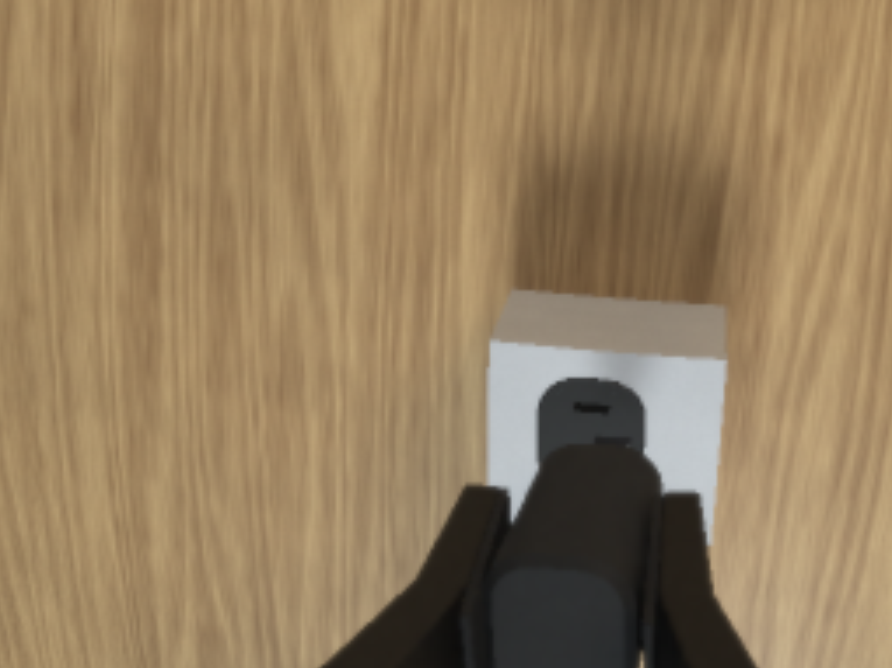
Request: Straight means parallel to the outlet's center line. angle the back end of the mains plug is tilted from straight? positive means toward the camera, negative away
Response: +6°

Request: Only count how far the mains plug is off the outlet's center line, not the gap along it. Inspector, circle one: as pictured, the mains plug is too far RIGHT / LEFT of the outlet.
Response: Right

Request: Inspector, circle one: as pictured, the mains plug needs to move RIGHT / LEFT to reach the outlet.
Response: Left

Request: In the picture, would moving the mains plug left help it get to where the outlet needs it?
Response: Yes

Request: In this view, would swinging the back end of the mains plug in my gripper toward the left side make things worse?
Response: Yes

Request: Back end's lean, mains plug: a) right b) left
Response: b
